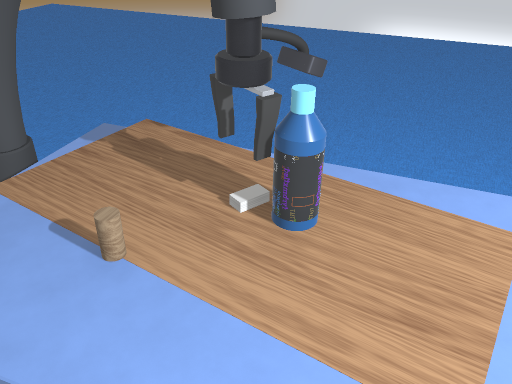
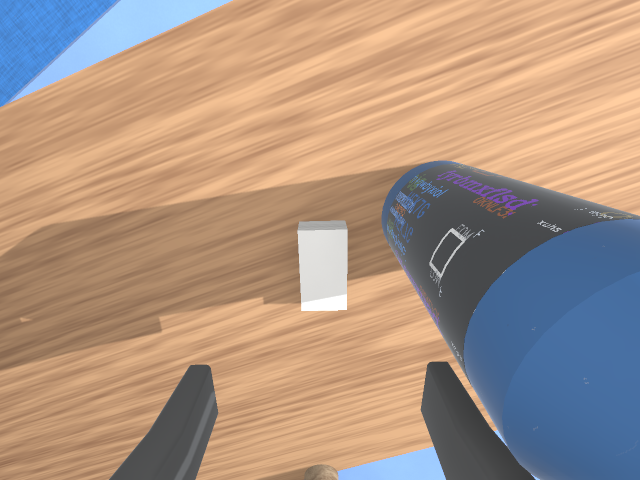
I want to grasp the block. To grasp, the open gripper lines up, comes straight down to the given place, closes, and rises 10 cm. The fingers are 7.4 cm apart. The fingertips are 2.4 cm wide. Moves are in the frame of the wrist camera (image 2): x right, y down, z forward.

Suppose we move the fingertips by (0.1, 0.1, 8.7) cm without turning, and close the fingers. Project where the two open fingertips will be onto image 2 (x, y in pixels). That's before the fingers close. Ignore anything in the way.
(263, 325) and (379, 323)

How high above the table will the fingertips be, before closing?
1.0 cm

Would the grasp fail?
Yes

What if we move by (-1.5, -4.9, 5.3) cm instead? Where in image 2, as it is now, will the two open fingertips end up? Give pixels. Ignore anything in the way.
(220, 248) and (362, 247)

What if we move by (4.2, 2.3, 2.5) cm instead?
(331, 414) and (501, 412)

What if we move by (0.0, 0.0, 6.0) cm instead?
(252, 337) and (387, 335)

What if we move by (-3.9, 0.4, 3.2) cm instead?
(152, 365) and (314, 363)

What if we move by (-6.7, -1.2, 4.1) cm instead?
(105, 325) and (258, 323)

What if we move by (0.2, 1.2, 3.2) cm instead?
(243, 382) and (405, 380)

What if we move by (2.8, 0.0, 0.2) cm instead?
(293, 387) and (497, 384)
